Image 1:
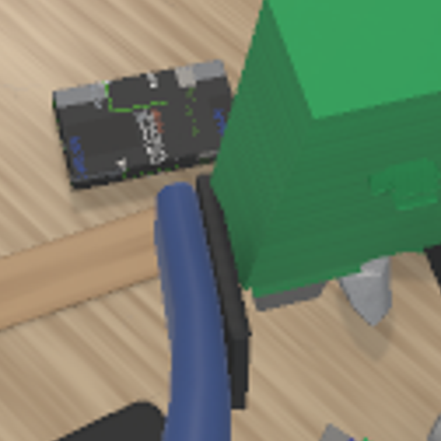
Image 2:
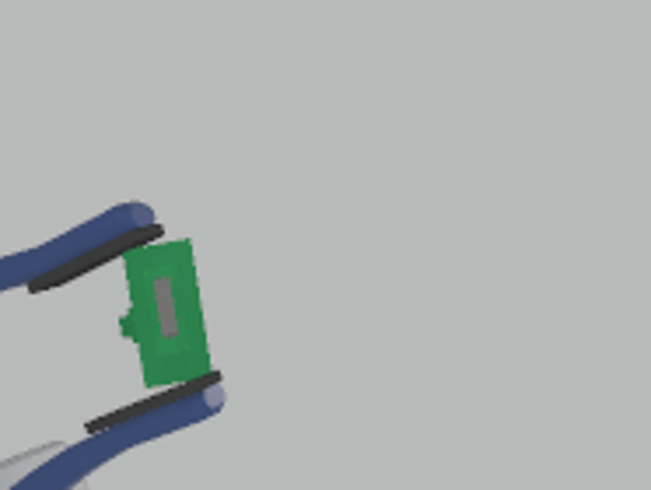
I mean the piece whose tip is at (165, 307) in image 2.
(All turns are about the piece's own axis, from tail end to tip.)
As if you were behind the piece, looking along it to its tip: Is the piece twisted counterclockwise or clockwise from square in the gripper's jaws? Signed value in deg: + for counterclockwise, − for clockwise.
13
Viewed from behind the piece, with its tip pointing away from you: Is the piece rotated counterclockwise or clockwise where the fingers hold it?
Counterclockwise
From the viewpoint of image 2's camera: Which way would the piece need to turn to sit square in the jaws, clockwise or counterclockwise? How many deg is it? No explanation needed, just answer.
Counterclockwise, 13°
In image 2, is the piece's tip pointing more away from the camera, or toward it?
Toward
